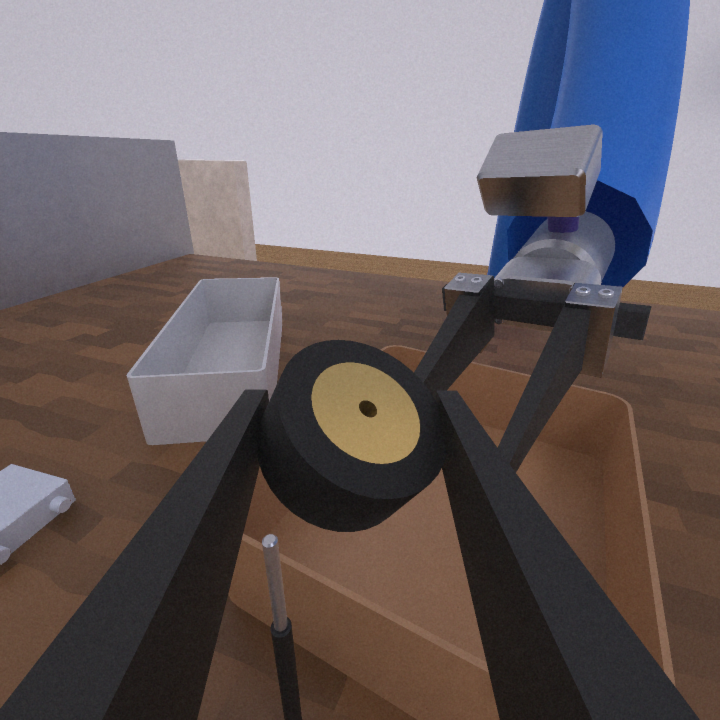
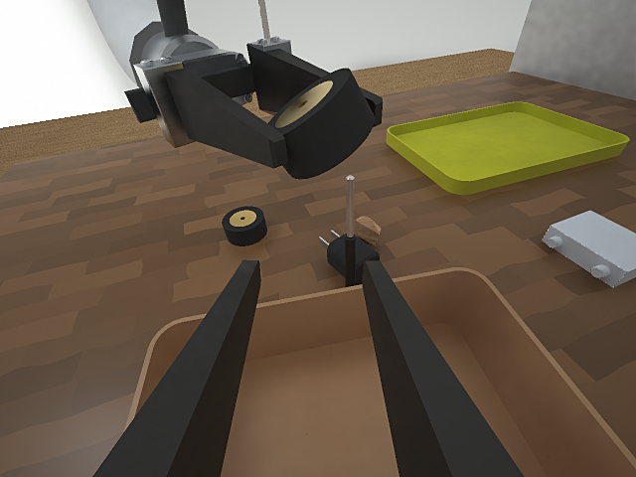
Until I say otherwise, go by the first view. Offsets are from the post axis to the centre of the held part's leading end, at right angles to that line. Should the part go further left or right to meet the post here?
left
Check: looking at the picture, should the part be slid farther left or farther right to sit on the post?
Farther left
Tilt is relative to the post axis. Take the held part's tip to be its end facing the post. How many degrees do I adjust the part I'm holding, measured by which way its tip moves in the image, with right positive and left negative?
19°
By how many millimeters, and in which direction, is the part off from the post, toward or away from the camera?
4 mm away from the camera
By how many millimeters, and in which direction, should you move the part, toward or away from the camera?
4 mm toward the camera
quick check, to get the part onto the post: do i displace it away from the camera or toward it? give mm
toward the camera, 4 mm
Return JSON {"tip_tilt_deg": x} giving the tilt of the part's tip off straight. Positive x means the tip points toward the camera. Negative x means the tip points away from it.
{"tip_tilt_deg": -23}
